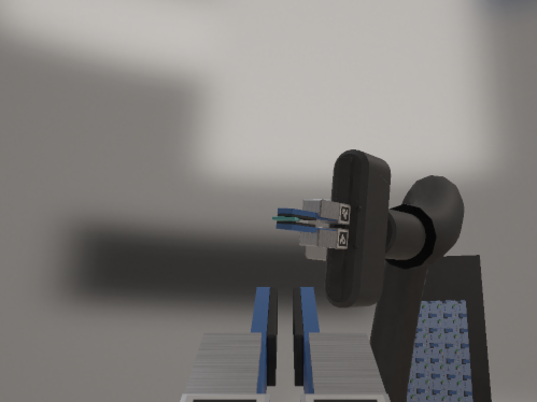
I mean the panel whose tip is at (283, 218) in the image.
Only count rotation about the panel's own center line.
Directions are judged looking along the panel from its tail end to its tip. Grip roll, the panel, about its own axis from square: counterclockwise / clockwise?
clockwise
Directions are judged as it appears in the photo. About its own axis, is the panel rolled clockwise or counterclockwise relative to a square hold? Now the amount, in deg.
4 degrees counterclockwise
